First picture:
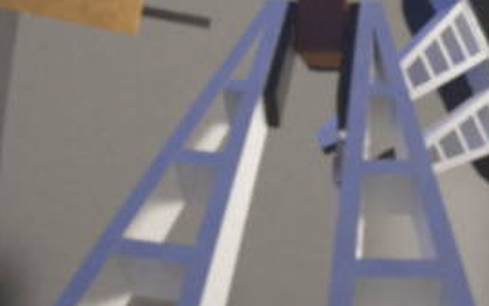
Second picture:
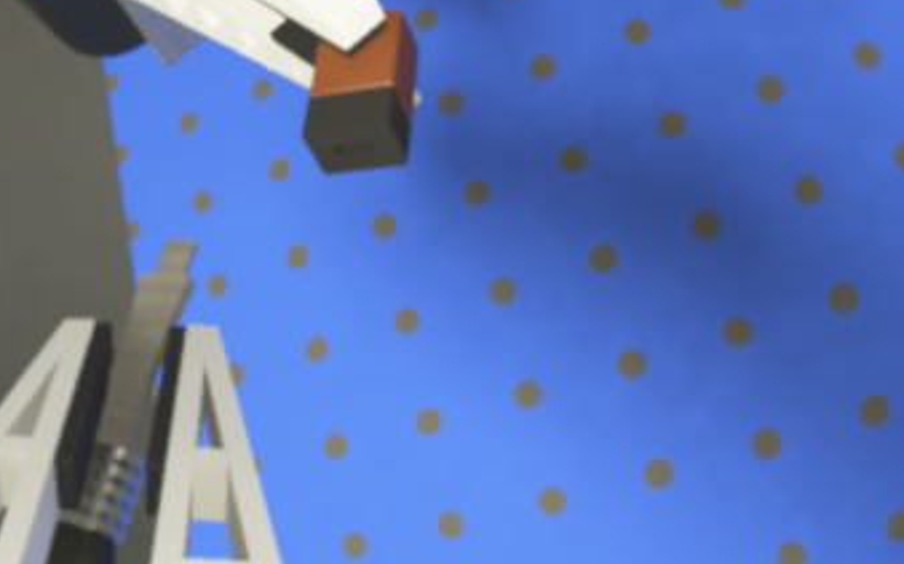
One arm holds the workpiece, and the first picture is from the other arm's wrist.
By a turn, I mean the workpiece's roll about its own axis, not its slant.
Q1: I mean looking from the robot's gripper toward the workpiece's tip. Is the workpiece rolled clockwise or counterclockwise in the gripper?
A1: counterclockwise

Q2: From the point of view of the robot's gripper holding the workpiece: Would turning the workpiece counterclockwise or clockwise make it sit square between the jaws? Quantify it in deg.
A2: 26 deg clockwise
